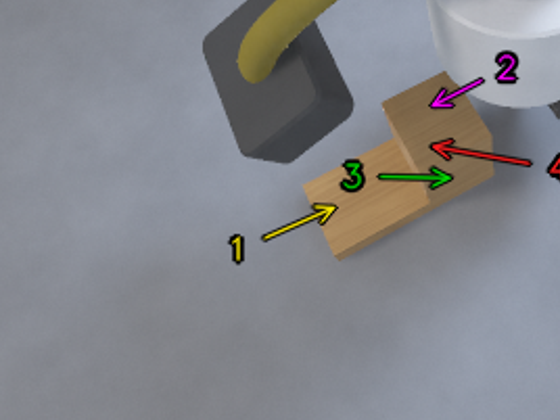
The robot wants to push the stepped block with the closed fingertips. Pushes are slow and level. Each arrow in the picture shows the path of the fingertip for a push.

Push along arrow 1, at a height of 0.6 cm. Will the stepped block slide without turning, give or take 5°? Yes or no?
Yes
